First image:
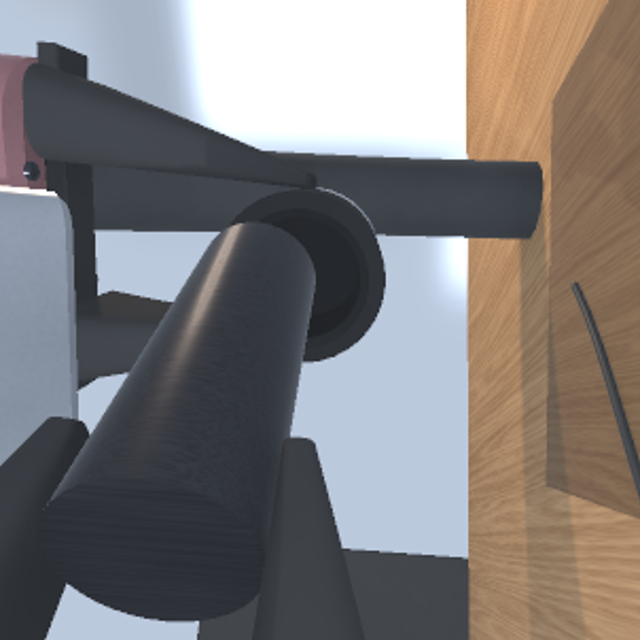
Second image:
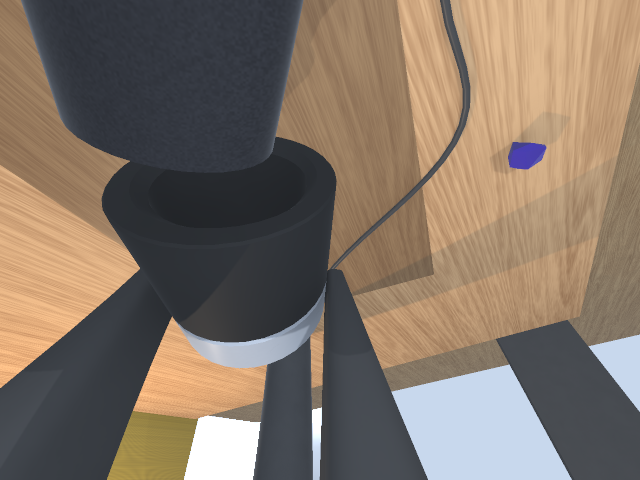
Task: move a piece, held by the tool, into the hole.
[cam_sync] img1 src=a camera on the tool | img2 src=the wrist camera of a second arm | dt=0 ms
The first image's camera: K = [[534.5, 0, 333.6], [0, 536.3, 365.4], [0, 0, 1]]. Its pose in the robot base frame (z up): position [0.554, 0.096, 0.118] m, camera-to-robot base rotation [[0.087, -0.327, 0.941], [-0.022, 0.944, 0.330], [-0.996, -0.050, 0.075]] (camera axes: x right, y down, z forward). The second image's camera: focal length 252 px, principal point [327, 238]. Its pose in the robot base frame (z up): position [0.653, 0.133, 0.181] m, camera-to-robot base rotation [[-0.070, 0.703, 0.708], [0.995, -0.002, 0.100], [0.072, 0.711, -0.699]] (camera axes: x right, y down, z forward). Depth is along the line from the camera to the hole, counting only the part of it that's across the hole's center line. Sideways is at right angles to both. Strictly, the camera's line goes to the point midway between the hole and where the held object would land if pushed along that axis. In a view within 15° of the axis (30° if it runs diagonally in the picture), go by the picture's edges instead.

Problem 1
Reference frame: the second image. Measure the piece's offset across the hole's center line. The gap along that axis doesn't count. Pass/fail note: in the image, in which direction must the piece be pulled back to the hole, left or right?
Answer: Right

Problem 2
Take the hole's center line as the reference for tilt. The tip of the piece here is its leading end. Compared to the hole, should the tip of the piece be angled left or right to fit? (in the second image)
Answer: Right.

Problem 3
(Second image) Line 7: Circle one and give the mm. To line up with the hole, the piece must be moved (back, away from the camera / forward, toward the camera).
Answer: Back, away from the camera, 6.3 mm
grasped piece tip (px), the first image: [258, 277]
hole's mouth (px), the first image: [299, 281]
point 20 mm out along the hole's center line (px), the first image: [289, 299]
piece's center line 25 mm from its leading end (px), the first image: [236, 338]
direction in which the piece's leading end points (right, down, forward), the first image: [0.05, -0.57, 0.82]
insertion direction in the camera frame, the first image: [0.04, -0.33, 0.94]
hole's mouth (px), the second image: [231, 172]
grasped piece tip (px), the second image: [184, 123]
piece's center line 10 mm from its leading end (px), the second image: [182, 37]
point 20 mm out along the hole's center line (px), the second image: [203, 41]
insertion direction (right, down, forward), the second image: [-0.07, 0.74, 0.67]
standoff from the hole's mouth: 1.14 cm
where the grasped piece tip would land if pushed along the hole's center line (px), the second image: [205, 193]
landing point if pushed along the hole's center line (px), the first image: [267, 269]
